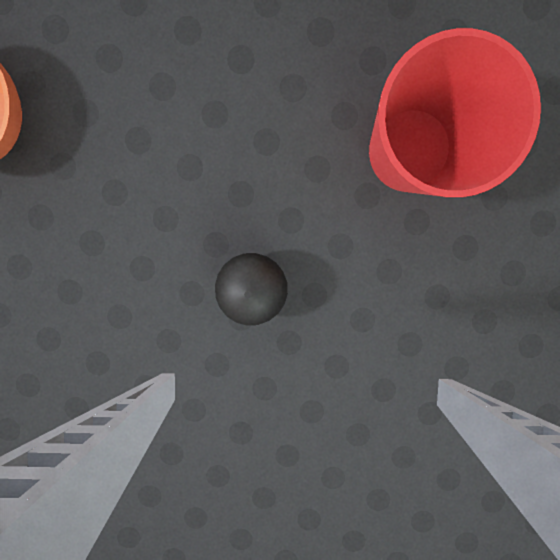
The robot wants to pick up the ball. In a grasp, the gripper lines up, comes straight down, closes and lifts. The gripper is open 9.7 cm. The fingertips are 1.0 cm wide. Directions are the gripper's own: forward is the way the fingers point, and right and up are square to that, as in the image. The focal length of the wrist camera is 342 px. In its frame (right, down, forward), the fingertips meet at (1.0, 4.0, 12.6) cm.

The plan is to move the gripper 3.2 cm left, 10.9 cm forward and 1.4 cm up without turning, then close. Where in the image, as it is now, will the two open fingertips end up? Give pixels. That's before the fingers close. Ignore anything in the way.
(176, 298) and (319, 301)

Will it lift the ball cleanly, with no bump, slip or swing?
Yes.
